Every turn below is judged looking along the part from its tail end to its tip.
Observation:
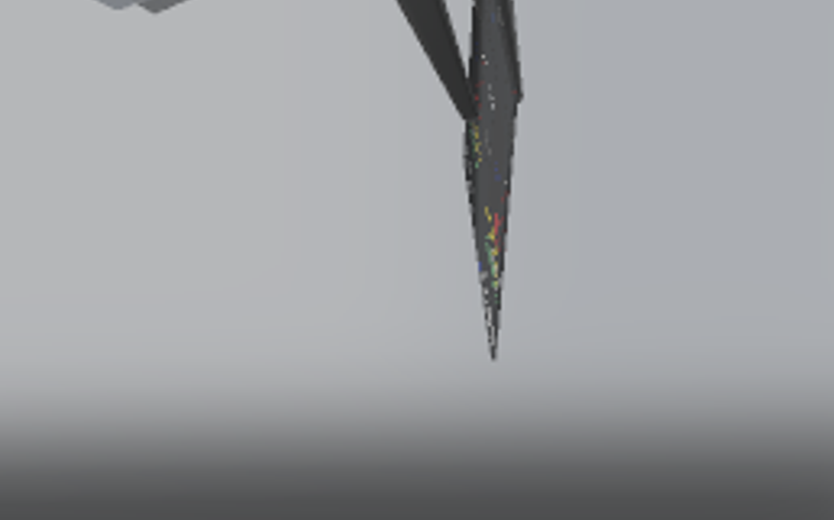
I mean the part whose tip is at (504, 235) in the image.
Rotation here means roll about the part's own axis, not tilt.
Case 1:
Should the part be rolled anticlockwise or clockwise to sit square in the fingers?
clockwise
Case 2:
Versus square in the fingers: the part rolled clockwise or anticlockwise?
anticlockwise
